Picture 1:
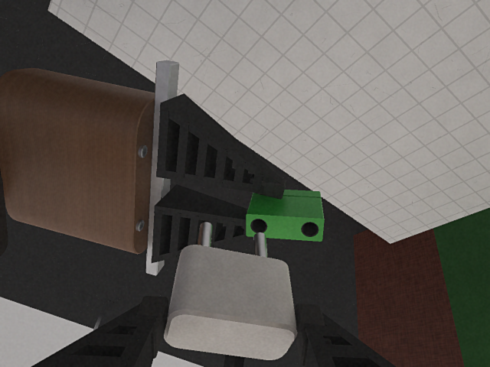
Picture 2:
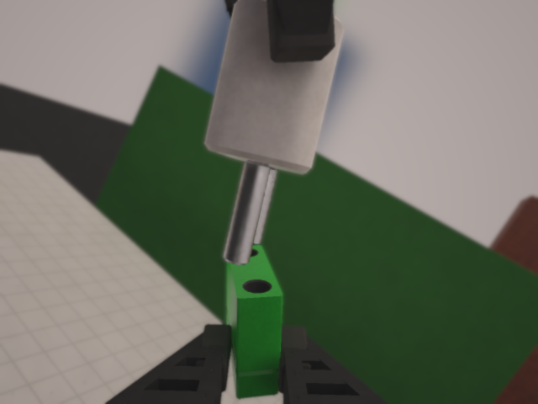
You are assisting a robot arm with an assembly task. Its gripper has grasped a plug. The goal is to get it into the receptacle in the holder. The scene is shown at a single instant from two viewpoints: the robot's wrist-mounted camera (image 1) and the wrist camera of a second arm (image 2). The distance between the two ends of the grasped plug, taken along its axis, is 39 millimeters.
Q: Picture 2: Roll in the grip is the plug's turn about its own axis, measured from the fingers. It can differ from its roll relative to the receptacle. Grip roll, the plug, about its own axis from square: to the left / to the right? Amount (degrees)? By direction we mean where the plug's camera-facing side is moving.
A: left, 12°
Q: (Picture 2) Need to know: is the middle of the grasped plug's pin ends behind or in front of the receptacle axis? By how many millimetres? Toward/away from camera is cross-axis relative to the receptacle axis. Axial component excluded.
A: in front, 17.6 mm
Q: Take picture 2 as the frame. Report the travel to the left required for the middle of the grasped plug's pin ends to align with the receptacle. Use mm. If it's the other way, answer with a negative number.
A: -1.6
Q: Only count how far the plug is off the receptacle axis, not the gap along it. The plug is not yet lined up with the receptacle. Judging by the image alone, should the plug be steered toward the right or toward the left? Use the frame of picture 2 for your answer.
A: Toward the right
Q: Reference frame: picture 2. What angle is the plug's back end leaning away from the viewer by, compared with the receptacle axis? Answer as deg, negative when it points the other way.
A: 10
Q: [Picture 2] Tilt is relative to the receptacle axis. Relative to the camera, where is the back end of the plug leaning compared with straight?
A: Away from the camera
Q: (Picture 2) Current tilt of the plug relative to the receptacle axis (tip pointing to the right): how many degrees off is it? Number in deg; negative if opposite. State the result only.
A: -12
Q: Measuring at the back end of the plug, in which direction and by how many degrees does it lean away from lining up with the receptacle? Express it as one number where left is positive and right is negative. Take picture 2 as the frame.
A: -12°
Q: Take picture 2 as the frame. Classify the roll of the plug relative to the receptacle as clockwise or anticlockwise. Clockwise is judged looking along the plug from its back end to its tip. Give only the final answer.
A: clockwise
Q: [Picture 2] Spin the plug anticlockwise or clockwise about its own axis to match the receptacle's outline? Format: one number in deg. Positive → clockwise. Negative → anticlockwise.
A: -16
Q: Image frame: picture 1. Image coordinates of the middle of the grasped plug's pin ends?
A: (233, 231)
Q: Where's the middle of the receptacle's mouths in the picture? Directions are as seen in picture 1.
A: (284, 227)
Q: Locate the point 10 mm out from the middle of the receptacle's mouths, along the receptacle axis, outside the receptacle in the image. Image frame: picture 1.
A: (283, 242)
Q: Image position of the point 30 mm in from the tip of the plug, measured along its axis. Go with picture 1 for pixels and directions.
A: (231, 306)
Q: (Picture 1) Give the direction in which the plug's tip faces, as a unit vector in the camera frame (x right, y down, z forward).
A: [-0.01, -0.58, 0.81]
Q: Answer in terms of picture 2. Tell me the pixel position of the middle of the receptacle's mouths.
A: (251, 267)
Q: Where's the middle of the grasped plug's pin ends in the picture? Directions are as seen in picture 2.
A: (243, 251)
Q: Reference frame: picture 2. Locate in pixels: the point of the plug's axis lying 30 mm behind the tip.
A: (279, 93)
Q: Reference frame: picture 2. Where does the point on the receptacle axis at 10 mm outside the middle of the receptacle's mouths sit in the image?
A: (252, 228)
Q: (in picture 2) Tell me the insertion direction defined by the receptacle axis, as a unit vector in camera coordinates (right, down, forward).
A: [-0.03, 0.96, 0.26]
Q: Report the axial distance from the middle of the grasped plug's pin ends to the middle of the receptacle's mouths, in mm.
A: 11.5 mm
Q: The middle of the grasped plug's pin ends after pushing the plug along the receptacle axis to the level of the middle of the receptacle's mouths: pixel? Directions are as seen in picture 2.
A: (242, 305)
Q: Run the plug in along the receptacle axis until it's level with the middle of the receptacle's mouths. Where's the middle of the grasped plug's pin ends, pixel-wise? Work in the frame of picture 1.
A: (238, 215)
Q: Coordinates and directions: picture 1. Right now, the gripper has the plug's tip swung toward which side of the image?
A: Left
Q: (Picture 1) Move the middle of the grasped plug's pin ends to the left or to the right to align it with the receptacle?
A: right
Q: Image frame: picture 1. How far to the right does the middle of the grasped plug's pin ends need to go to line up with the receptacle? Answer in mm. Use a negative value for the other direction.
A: 17.6
